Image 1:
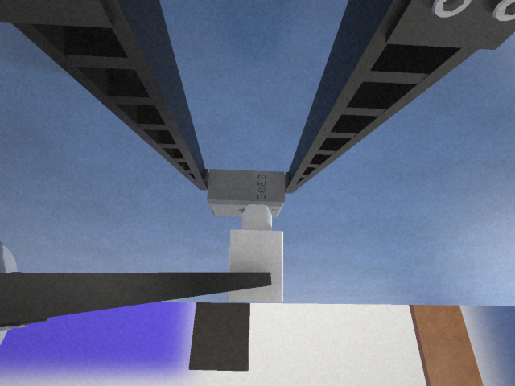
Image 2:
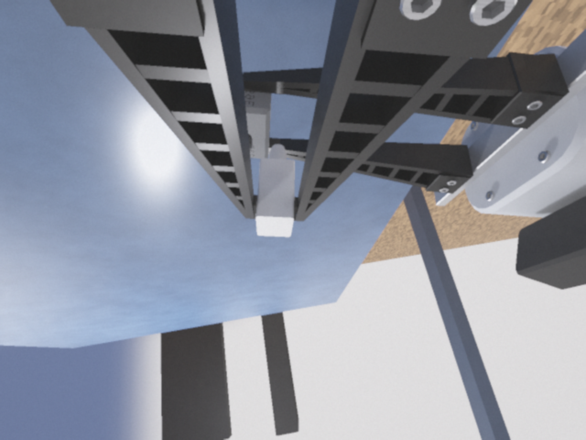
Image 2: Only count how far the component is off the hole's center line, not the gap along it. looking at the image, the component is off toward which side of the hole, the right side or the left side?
the right side
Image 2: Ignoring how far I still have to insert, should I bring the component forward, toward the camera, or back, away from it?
I should bring it forward.
